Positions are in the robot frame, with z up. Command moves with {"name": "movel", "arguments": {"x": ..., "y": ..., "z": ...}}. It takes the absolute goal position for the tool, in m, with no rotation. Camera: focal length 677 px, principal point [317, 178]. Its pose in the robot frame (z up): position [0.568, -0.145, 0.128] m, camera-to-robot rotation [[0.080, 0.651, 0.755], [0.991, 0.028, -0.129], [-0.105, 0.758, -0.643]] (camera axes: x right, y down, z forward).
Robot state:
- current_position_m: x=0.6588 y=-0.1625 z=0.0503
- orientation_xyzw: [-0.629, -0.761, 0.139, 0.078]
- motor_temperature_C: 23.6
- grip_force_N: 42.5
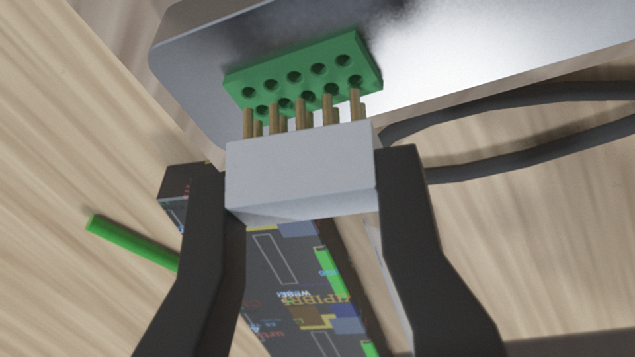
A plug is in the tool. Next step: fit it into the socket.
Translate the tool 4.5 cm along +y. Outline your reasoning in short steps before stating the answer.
Now at x=0.6588 y=-0.1625 z=0.0503
Move by x=0.0000 y=0.0450 z=0.0000
x: 0.6588 + 0.0000 = 0.6588
y: -0.1625 + 0.0450 = -0.1175
z: 0.0503 + 0.0000 = 0.0503
Final answer: {"name": "movel", "arguments": {"x": 0.6588, "y": -0.1175, "z": 0.0503}}
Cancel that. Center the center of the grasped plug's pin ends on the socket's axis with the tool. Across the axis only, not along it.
{"name": "movel", "arguments": {"x": 0.6572, "y": -0.1633, "z": 0.0503}}
